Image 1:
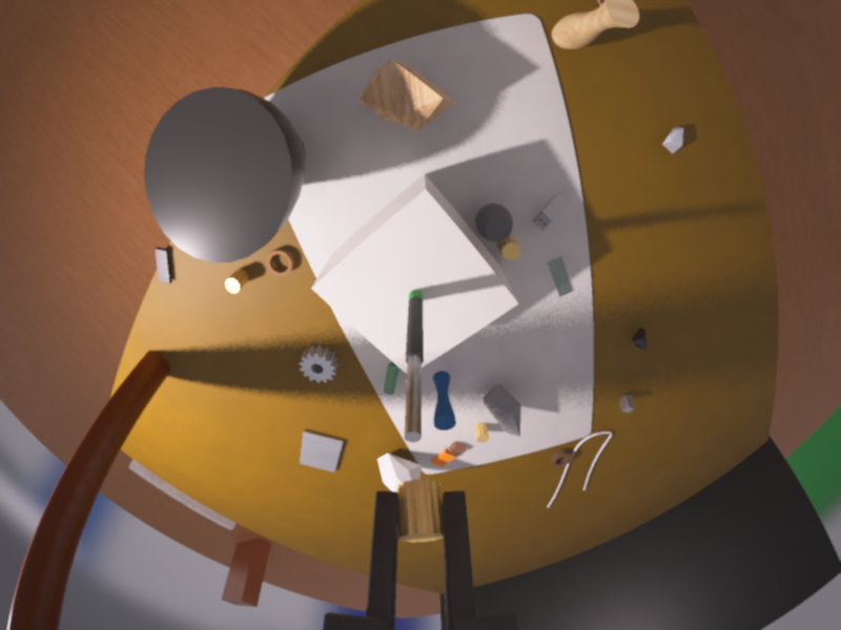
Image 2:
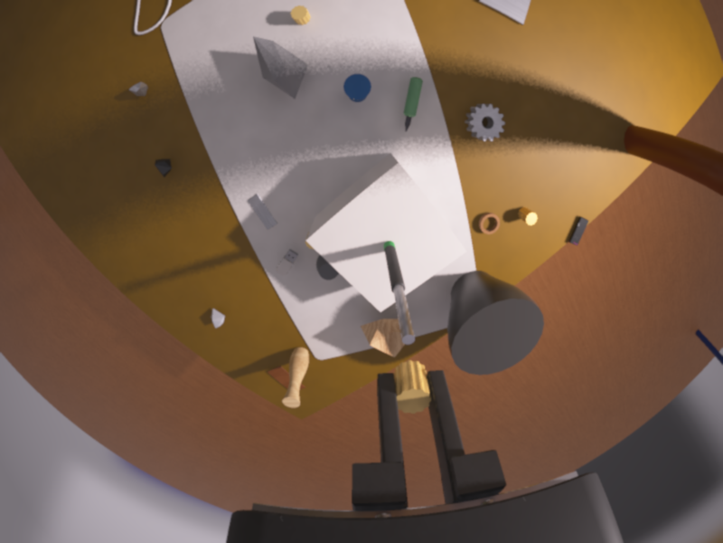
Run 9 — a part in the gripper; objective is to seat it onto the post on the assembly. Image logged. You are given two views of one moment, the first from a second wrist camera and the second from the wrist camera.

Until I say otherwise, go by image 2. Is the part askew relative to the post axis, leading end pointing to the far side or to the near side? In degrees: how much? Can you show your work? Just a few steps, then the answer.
If it were straight, the part would be seen about 50° from end-on
It's seen about 40° from end-on
Its rear end leans 50 - 40 = 10° to the near side, so its leading end points to the far side
Answer: far side, 10 degrees

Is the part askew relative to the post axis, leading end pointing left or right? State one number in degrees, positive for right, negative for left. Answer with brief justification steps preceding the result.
Leading end at (409, 373)
20 mm back along its center line: (413, 400)
If it were straight, that would be at (415, 405)
The difference has a component of 1.4 px left
At about 2.23 px/mm, that's 1.4 / 2.23 = 0.6 mm
Its rear end leans asin(0.6 / 20) = 2° that way, so its leading end points right
Answer: +2

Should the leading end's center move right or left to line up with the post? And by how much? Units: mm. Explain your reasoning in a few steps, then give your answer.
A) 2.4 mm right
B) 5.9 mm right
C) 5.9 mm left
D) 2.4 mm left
Leading end at (409, 373), post at (408, 339)
Gap along the axis ≈ 24.6 mm
Pushed straight on, it lands at (404, 340)
Its miss has a component of 4.3 px left
Scale that way ≈ 1.78 px/mm
Offset = 4.3 / 1.78 = 2.4 mm
Answer: A
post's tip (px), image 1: (412, 437)
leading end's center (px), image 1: (418, 486)
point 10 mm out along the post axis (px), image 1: (412, 456)
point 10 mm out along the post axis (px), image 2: (410, 352)
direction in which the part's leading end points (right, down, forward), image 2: [0.06, -0.35, 0.94]
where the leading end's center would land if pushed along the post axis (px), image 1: (418, 437)

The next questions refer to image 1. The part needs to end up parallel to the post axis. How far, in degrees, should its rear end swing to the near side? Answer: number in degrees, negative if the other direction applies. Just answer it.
+9
